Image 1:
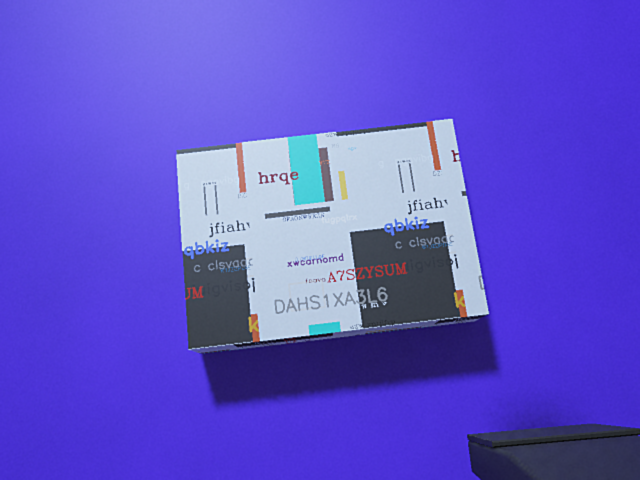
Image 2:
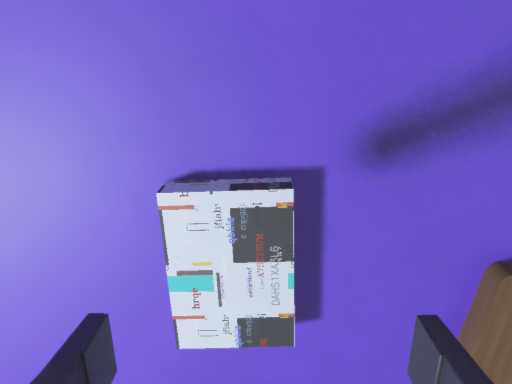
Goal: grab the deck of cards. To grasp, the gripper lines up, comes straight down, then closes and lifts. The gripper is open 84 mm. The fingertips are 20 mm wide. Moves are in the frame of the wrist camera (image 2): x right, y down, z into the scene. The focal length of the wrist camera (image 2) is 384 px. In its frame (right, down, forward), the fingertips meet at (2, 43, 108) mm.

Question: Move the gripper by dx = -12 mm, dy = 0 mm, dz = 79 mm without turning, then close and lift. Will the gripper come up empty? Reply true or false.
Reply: true

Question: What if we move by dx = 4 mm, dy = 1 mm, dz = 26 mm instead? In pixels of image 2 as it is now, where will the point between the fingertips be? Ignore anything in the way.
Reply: (271, 317)

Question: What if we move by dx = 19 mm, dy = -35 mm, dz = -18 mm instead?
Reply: (345, 226)

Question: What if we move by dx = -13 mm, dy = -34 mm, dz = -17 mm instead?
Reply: (208, 227)

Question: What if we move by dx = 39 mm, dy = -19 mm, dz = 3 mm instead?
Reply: (398, 275)

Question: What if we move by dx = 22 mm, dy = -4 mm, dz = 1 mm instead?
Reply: (339, 326)

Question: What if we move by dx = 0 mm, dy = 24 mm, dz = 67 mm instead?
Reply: (259, 337)
